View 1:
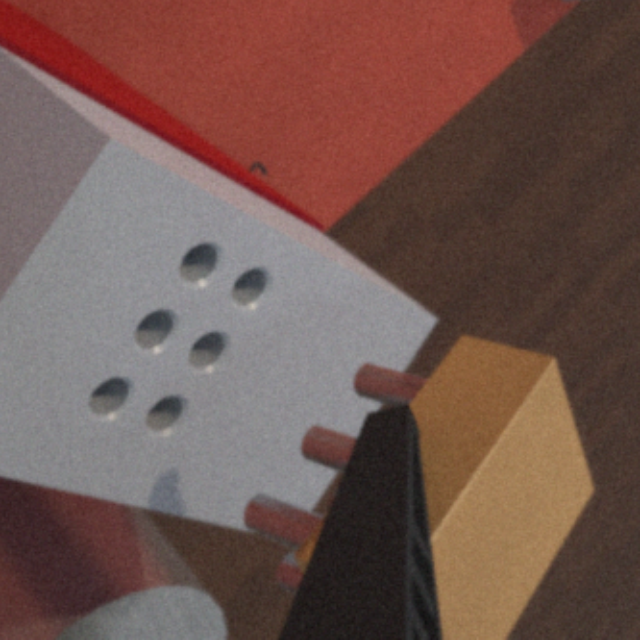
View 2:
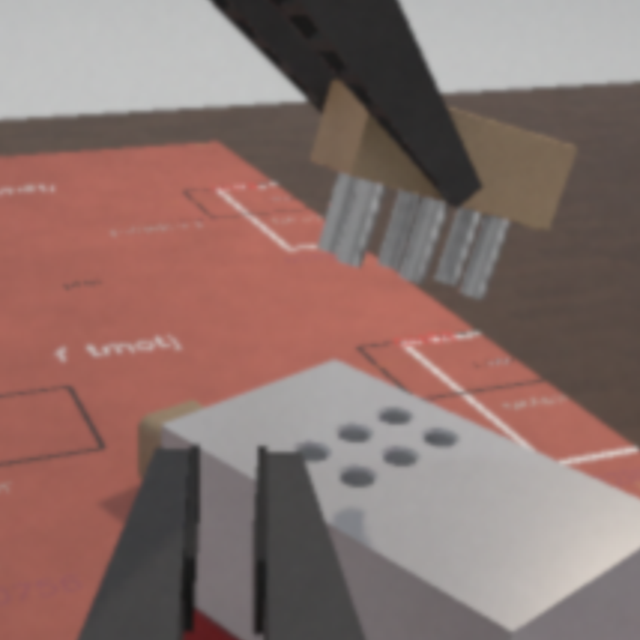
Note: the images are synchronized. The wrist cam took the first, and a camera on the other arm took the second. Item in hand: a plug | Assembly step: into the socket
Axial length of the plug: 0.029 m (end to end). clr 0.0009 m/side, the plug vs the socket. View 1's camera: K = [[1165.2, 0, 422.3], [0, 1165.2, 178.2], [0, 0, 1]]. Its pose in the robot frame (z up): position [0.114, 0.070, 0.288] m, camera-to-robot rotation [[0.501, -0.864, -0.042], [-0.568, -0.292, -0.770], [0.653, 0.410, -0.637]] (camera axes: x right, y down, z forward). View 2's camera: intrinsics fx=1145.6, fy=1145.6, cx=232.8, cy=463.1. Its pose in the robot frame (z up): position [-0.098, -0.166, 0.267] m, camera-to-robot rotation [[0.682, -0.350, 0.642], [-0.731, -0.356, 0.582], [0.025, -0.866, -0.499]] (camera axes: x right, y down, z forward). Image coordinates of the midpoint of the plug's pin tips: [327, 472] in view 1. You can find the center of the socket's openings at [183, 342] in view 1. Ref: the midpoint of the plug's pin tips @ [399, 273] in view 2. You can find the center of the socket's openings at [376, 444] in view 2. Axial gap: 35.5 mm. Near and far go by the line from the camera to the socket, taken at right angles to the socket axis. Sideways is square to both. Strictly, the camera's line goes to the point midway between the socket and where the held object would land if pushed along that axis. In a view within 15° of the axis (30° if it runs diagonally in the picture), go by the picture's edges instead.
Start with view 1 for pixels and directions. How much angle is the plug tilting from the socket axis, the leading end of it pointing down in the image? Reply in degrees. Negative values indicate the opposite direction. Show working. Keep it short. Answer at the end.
Leading end at [327, 472]
20 mm back along its center line: [447, 515]
If it were straight, that would be at [424, 564]
The difference has a component of 51.2 px up in the image
At about 8.21 px/mm, that's 51.2 / 8.21 = 6.2 mm
Its rear end leans asin(6.2 / 20) = 18° that way, so its leading end points down in the image
Answer: 18

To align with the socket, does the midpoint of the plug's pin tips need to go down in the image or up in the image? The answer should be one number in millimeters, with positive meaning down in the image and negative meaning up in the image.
0.8

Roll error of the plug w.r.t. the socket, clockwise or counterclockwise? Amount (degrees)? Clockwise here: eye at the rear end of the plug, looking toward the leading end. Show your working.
Across its leading end, its midline runs from [265, 551] to [383, 401]
Matched to the socket, that would run from [293, 573] to [360, 375]
So it's rolled about 31° clockwise
Answer: Clockwise, 31 degrees
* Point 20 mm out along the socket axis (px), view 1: [256, 412]
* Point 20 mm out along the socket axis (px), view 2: [386, 350]
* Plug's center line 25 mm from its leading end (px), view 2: [444, 134]
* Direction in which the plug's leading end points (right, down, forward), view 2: [-0.27, 0.92, 0.29]
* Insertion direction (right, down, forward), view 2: [-0.03, 0.87, 0.50]
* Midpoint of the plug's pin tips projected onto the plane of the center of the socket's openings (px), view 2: [382, 445]
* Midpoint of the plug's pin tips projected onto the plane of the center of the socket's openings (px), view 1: [189, 341]

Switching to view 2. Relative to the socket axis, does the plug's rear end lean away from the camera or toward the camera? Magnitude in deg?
Away, 15 degrees

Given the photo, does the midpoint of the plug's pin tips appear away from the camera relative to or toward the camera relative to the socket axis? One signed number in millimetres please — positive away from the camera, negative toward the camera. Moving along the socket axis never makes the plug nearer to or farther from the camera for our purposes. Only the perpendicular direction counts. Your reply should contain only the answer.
-0.2
